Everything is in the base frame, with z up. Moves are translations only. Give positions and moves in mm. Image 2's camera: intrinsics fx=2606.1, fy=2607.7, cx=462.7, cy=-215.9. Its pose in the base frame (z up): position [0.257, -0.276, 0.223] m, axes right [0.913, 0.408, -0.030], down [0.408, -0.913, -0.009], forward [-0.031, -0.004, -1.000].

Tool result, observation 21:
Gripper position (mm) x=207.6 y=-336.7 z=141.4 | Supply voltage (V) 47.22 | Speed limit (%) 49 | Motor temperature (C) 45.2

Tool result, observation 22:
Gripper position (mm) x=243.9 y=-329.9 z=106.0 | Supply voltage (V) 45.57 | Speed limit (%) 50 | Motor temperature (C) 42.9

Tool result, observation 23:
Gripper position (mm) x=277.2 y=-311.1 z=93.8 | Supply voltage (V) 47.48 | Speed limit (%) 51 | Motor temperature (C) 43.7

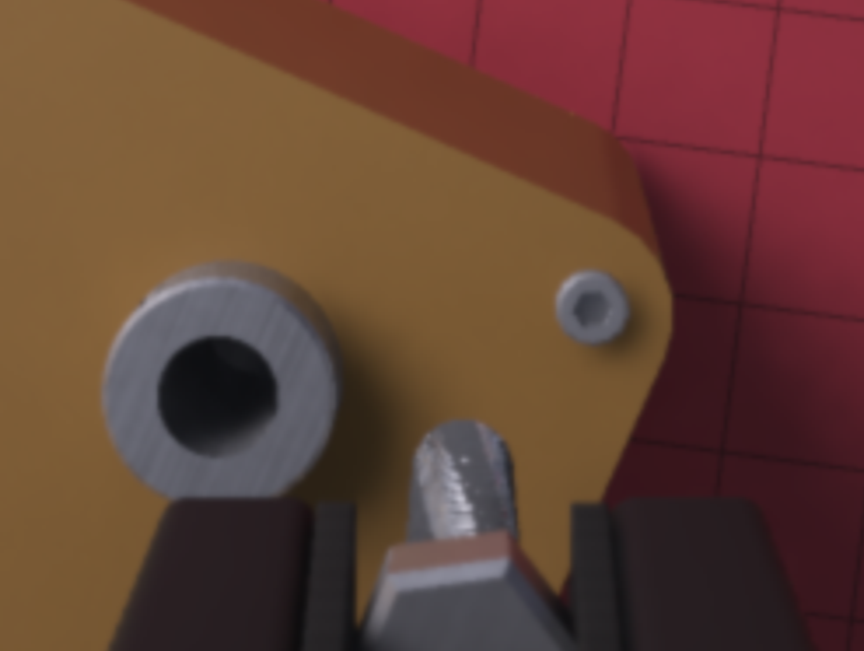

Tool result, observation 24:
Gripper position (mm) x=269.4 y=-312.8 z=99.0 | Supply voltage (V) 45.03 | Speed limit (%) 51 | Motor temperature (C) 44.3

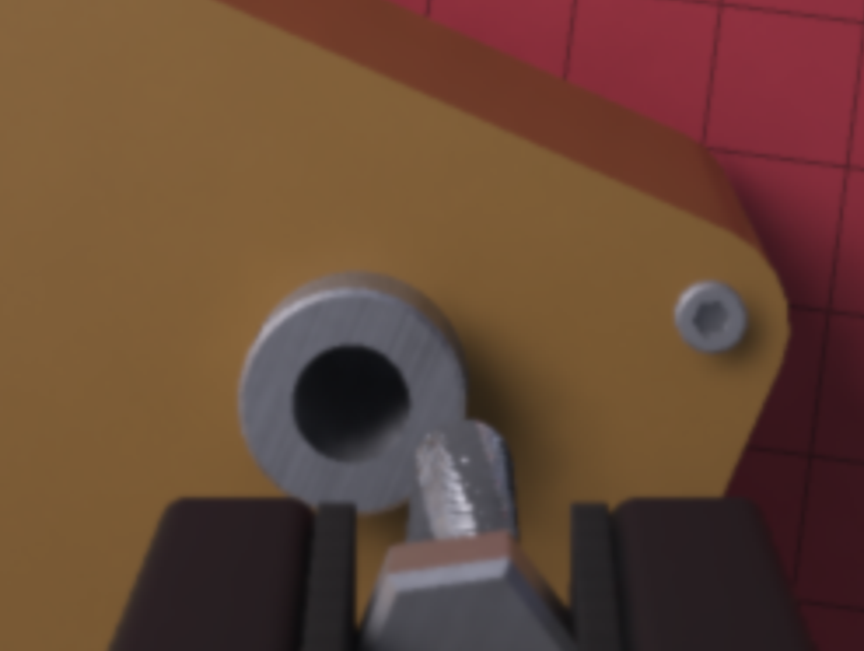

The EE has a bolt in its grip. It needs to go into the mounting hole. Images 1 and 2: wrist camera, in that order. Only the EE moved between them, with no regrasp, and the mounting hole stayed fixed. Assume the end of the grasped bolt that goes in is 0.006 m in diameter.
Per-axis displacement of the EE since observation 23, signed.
x=-7.8 y=-1.7 z=5.2
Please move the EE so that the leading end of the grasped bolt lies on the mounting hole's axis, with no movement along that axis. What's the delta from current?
x=-7.2 y=-2.1 z=0.0
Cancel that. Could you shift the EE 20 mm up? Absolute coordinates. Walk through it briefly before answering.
Now at x=269.4 y=-312.8 z=99.0
Move by x=0.0 y=0.0 z=20.0
x: 269.4 + 0.0 = 269.4
y: -312.8 + 0.0 = -312.8
z: 99.0 + 20.0 = 119.0
Answer: x=269.4 y=-312.8 z=119.0
